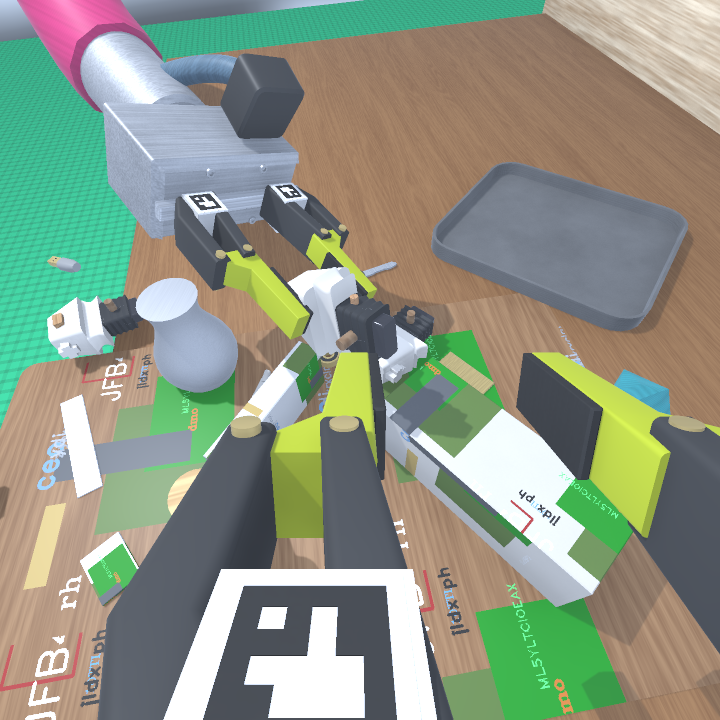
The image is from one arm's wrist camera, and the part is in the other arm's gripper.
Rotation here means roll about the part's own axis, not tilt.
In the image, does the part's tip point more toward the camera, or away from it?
toward

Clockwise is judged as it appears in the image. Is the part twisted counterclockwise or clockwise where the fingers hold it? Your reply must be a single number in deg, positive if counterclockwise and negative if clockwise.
14

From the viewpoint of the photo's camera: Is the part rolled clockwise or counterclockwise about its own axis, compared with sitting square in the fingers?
counterclockwise

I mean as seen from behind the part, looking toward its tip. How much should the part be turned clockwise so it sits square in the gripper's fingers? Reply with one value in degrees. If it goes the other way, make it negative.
-14

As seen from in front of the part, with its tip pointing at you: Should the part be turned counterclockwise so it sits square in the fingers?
no
